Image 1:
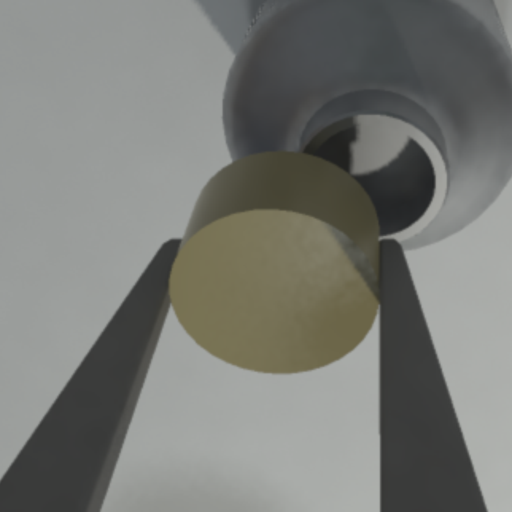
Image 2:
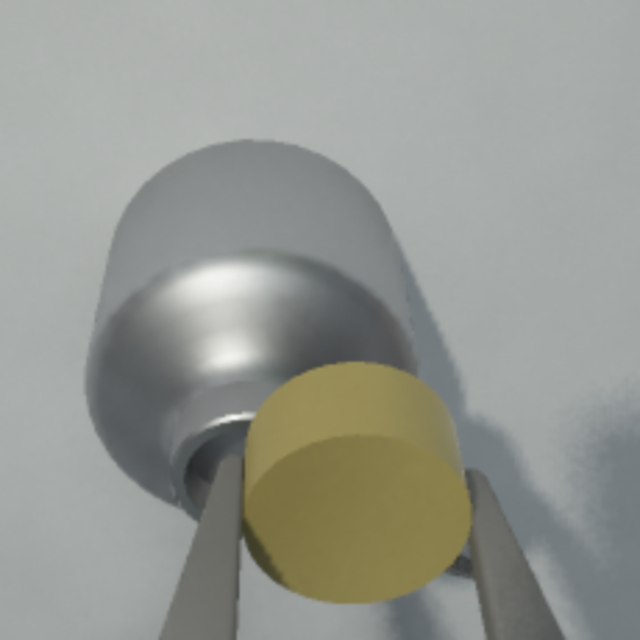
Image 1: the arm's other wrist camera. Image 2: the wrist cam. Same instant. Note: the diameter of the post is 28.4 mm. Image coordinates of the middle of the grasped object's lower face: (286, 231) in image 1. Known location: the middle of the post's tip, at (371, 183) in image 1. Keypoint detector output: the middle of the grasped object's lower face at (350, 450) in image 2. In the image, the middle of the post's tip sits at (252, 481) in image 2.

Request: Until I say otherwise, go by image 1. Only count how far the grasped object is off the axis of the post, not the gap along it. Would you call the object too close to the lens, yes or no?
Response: No

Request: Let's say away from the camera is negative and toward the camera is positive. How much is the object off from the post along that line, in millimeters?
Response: -12 mm

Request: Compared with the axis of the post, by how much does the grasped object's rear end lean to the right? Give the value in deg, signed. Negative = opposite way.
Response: 1
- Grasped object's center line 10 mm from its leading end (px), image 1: (280, 265)
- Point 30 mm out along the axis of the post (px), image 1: (365, 286)
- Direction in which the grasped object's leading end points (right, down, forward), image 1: [0.00, -0.48, 0.88]
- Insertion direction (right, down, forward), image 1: [0.02, -0.46, 0.89]
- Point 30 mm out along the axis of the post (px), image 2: (251, 615)
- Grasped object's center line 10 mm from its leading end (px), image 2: (353, 490)
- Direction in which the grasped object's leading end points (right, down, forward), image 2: [0.03, -0.70, 0.72]
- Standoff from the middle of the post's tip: 2 mm
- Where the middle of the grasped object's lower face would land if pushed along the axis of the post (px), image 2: (349, 443)
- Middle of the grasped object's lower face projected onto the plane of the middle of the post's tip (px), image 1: (287, 225)
